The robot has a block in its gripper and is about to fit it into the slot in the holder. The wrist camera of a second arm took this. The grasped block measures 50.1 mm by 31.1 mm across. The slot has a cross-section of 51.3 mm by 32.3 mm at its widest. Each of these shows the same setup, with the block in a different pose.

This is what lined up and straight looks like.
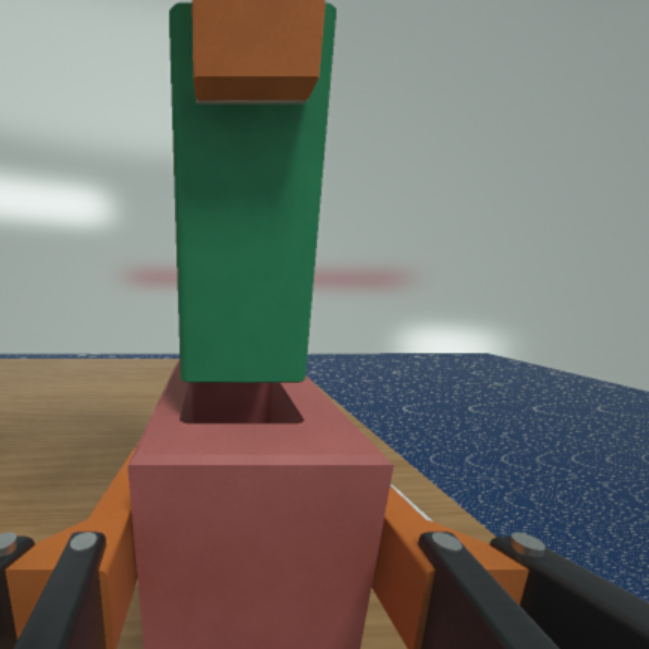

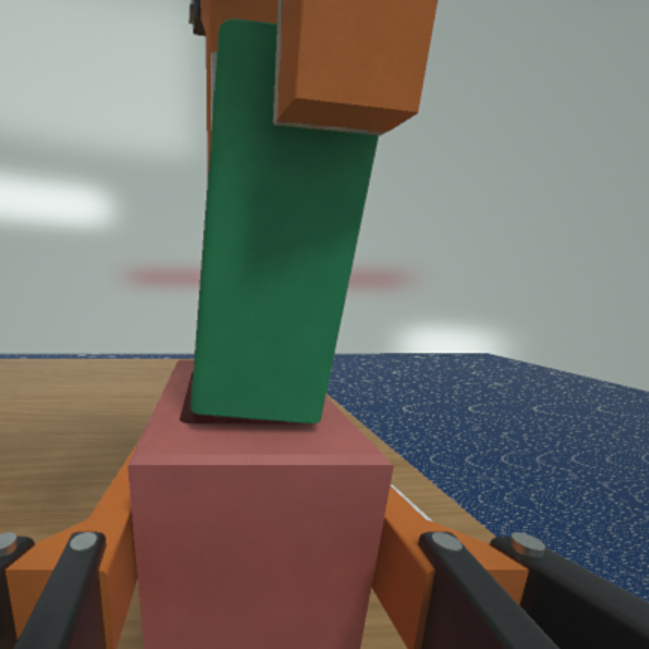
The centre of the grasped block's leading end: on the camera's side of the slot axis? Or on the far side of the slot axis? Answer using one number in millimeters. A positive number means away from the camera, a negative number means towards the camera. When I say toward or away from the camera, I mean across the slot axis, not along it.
-5.9
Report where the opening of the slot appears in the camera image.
(236, 390)
